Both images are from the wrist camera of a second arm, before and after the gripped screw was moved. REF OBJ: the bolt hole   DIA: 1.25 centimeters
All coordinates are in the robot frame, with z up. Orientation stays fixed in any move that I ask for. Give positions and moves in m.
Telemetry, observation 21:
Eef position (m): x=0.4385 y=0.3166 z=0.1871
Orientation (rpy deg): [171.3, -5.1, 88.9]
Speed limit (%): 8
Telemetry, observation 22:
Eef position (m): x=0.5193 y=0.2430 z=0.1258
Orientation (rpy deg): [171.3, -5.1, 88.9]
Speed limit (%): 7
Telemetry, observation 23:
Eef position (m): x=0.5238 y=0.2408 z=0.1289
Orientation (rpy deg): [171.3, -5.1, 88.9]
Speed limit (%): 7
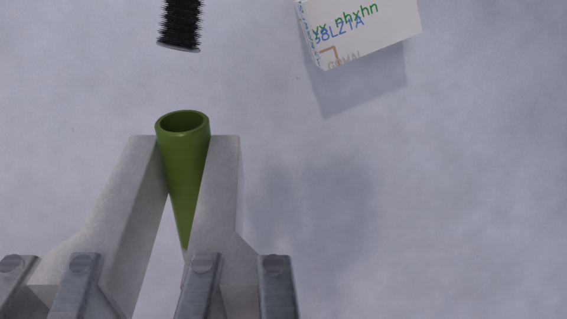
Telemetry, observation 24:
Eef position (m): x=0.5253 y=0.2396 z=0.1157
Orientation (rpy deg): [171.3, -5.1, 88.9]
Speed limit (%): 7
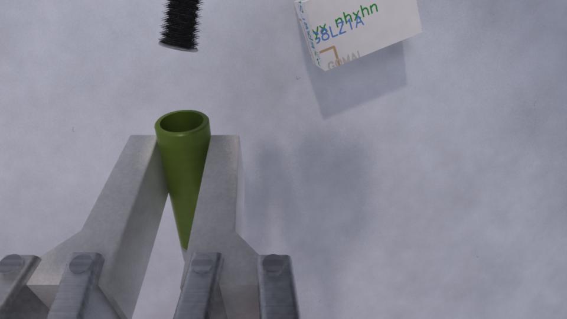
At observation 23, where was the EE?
x=0.5238 y=0.2408 z=0.1289
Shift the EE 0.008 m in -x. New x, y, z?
x=0.5173 y=0.2396 z=0.1157
